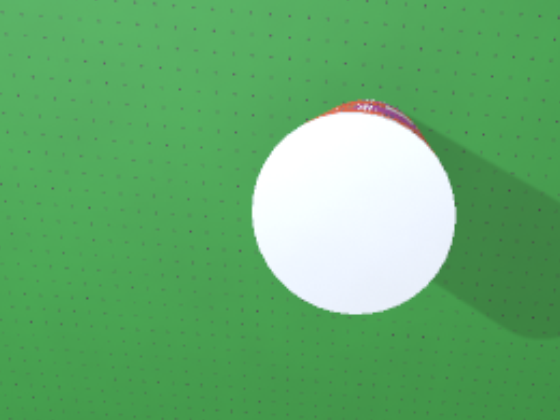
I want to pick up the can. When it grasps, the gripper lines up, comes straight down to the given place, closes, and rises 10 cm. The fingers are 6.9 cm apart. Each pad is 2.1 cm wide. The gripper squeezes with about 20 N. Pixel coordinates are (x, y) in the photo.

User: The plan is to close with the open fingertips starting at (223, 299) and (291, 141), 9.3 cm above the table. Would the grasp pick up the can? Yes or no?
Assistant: No
